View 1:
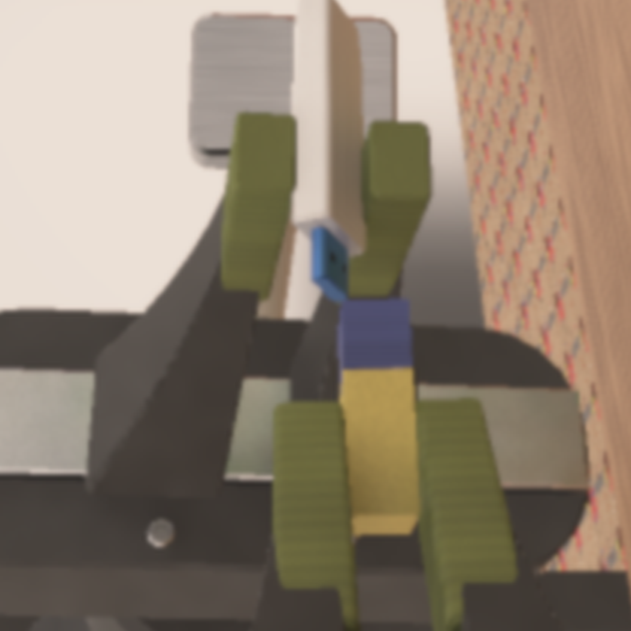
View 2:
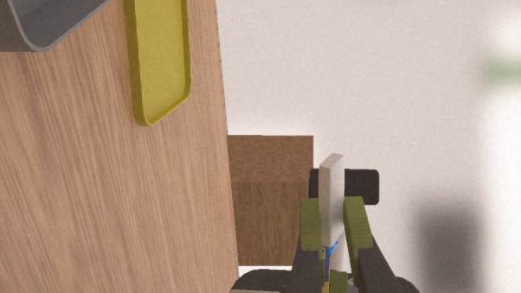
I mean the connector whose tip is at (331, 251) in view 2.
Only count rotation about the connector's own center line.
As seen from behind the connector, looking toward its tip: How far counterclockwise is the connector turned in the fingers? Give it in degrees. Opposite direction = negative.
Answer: -30
